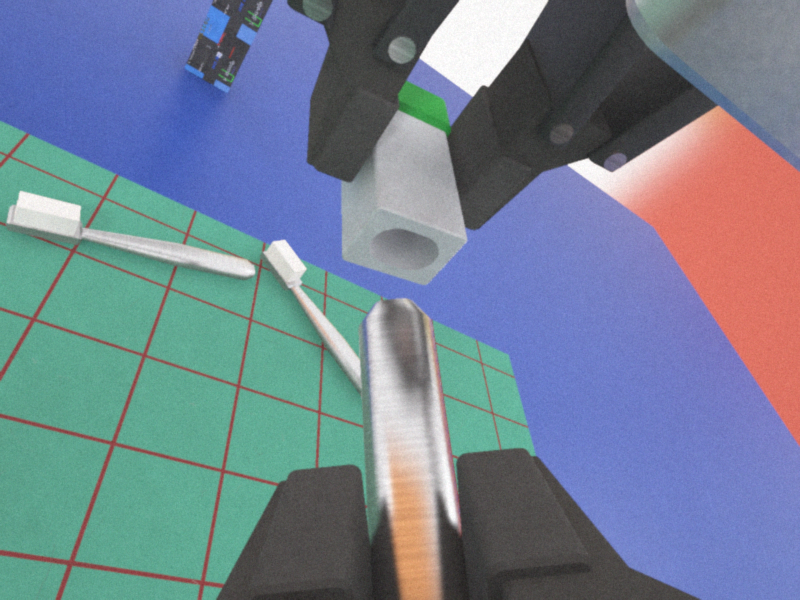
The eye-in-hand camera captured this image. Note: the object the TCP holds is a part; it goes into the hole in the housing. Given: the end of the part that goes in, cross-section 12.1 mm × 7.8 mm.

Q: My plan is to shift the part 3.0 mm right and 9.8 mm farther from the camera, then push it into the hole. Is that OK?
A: No. Twist the part 33° clockwise, as seen from its rear end. Then make that move, and push it straight in.
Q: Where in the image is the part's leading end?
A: (393, 307)
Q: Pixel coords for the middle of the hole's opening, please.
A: (404, 250)
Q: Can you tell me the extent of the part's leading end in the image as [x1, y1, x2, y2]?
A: [371, 298, 414, 316]
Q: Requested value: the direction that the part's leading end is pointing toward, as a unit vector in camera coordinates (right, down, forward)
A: [-0.08, -0.80, 0.59]
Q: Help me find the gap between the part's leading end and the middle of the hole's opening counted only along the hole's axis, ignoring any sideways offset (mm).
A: 21.7 mm
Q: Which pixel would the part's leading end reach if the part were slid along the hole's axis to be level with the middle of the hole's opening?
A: (386, 217)
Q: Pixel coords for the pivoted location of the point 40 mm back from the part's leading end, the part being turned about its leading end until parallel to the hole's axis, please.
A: (414, 566)
